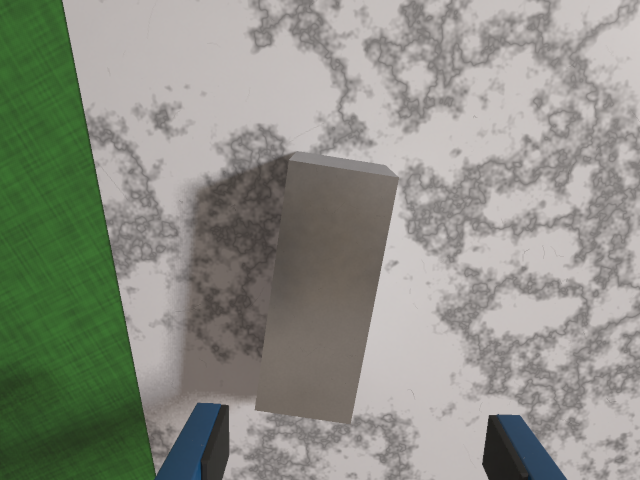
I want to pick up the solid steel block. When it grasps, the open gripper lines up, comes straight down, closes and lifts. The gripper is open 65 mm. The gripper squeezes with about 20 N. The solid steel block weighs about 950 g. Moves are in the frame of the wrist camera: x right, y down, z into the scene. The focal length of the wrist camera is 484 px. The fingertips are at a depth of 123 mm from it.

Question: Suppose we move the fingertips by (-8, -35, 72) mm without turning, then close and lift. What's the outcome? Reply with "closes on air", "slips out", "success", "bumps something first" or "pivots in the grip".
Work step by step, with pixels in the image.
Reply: Open fingertips: (242, 272) and (403, 277)
Their height above the table: 6 mm
Way in: clear.
The fingers overlap it by 33 mm from their tips.
Width at the pads: 36 mm
Once gripped, the pads press on it about 5° from head-on.
Weight: about 950 g
Center of mass: (322, 282), 2 mm horizontally from the middle of where it's gripped
The pads can hold that.
Answer: success

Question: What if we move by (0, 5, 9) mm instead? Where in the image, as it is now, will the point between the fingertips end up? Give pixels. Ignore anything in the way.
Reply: (354, 438)

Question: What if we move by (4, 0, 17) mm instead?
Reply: (367, 410)

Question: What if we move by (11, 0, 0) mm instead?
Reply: (399, 434)

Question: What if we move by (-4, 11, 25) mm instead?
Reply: (336, 436)

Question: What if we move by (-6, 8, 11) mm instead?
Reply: (333, 447)

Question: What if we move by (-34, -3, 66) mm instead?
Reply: (257, 357)
